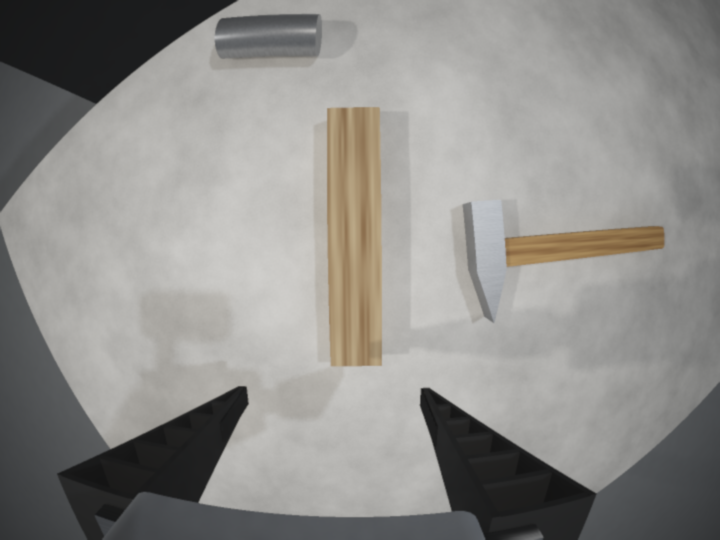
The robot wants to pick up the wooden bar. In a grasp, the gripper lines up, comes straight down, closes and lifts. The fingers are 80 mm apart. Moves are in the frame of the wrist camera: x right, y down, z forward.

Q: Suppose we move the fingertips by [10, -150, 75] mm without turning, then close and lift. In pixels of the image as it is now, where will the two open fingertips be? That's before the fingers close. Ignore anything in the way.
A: [296, 134] and [414, 133]

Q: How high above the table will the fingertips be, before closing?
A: 5 mm

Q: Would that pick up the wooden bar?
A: Yes
